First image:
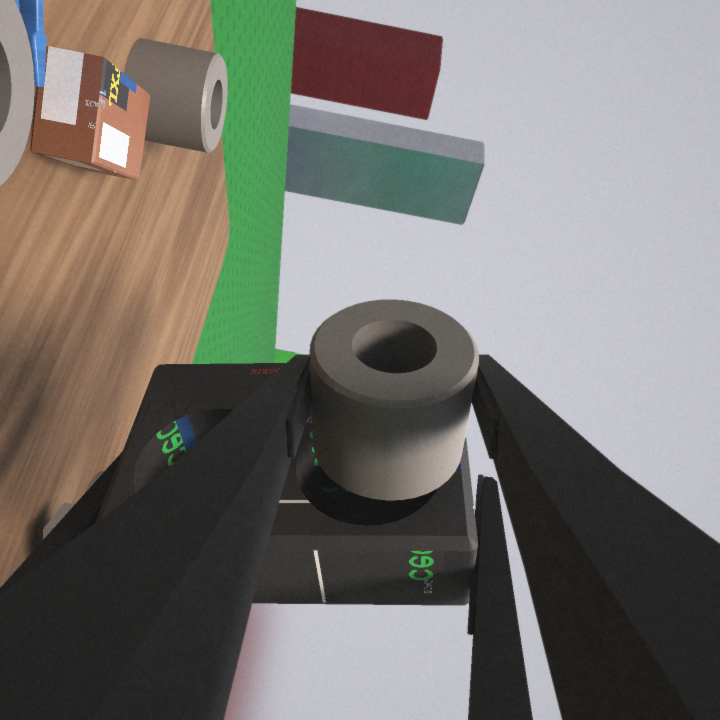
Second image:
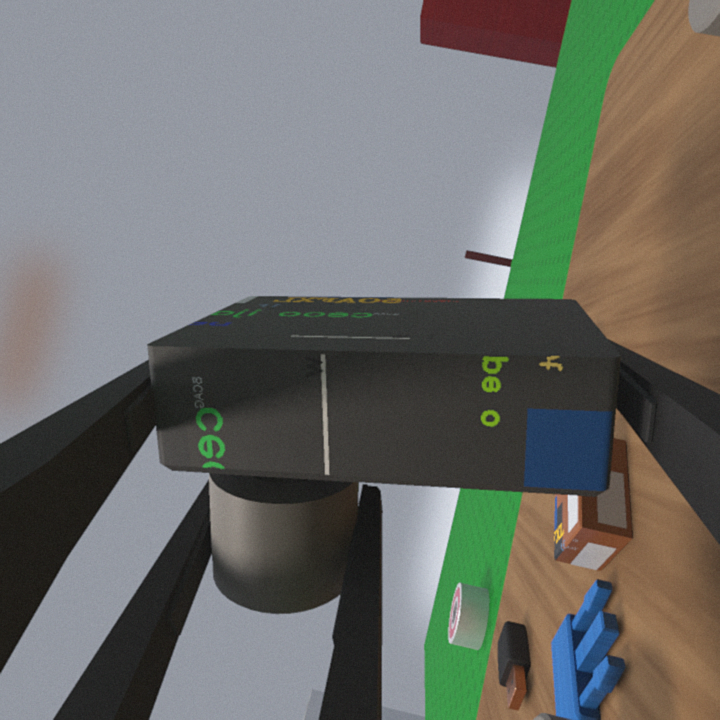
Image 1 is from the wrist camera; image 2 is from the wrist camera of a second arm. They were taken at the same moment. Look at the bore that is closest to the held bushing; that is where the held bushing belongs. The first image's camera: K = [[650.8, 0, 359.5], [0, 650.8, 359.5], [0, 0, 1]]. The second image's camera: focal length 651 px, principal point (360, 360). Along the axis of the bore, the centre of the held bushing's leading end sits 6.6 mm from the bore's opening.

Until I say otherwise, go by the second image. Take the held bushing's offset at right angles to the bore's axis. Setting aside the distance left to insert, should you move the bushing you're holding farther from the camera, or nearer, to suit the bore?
Nearer
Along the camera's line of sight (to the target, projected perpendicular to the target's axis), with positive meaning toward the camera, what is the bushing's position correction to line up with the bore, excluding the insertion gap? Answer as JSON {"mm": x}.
{"mm": 2.0}
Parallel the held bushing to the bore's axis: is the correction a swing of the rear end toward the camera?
yes
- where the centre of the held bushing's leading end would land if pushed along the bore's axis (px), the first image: (388, 458)
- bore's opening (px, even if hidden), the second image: (301, 439)
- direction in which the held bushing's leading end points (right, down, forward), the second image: [0.04, -0.95, -0.31]
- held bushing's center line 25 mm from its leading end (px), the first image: (393, 352)
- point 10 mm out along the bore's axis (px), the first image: (367, 432)
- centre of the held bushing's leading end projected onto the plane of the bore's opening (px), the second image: (283, 437)
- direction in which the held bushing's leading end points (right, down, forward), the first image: [-0.02, 0.76, 0.65]
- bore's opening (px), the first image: (369, 461)
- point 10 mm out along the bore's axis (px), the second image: (303, 482)
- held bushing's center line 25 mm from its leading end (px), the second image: (284, 562)
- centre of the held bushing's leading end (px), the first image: (387, 440)
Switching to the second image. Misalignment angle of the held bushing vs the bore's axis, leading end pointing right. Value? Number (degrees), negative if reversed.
3
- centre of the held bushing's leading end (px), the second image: (285, 465)
